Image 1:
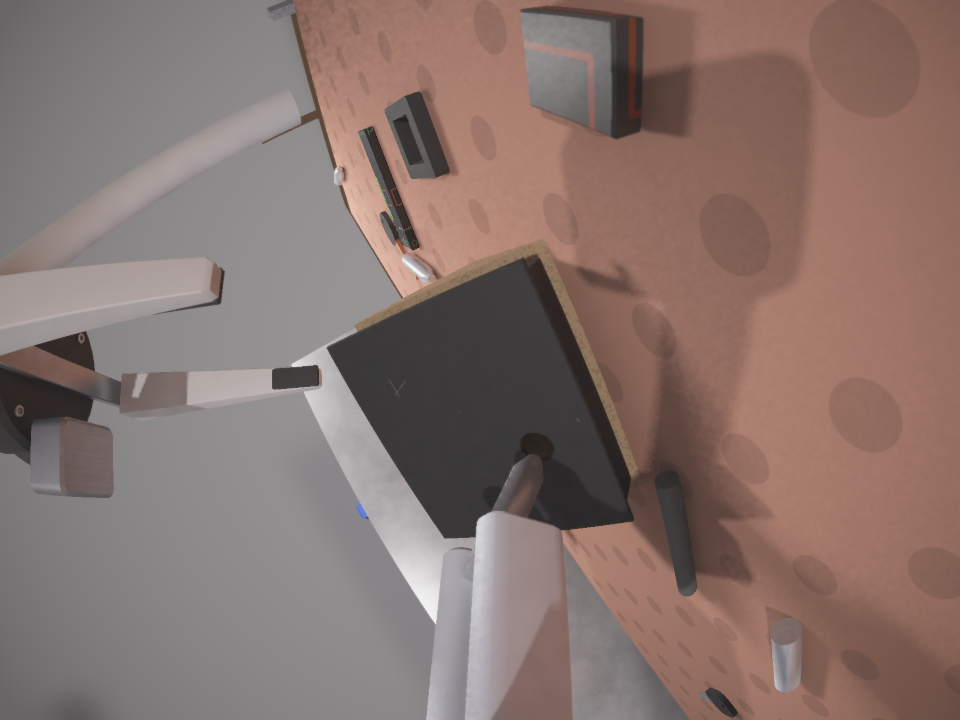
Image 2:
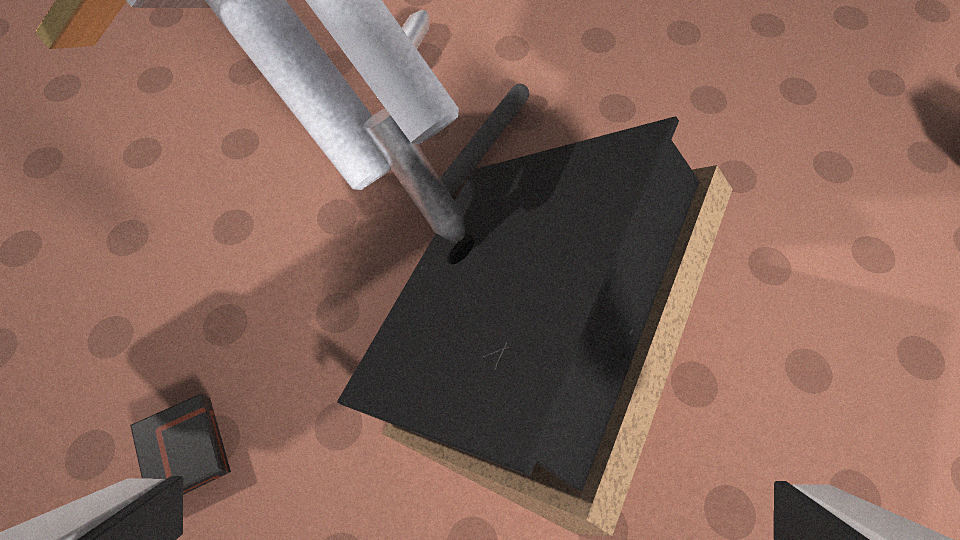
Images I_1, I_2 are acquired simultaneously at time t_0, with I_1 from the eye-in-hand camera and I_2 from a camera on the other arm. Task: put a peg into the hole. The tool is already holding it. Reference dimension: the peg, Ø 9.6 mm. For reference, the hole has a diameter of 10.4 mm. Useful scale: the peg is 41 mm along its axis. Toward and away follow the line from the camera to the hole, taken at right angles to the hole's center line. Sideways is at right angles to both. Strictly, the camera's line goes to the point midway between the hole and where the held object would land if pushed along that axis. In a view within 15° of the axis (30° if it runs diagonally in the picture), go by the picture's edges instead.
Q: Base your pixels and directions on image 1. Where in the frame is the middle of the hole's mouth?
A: [536, 447]
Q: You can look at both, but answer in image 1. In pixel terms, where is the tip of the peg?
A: [534, 459]
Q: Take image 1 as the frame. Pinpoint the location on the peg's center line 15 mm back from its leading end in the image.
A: [516, 499]
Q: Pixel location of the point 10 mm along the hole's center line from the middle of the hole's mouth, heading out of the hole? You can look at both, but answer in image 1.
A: [527, 468]
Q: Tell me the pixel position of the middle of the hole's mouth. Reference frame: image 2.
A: [460, 249]
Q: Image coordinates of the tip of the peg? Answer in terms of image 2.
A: [458, 237]
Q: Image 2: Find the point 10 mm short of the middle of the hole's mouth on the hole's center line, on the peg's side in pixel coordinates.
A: [437, 228]
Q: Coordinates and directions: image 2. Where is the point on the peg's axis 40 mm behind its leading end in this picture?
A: [380, 120]
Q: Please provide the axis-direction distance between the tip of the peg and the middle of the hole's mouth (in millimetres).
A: 3 mm
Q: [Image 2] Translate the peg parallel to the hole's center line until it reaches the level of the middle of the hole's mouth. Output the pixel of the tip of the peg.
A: [465, 243]
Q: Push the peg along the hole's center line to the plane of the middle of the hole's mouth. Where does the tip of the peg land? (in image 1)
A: [537, 453]
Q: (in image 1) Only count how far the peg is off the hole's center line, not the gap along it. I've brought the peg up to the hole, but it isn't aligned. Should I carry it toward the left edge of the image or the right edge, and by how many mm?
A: The left edge, 1 mm
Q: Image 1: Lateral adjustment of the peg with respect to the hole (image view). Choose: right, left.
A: Left
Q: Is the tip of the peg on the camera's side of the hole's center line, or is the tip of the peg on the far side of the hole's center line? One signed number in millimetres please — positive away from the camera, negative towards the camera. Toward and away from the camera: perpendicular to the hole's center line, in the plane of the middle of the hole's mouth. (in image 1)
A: 2
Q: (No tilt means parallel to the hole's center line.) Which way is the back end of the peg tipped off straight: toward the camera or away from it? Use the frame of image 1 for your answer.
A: The back end is tipped away from the camera.
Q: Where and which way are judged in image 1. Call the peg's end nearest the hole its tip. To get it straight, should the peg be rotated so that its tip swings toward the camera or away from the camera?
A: Away from the camera
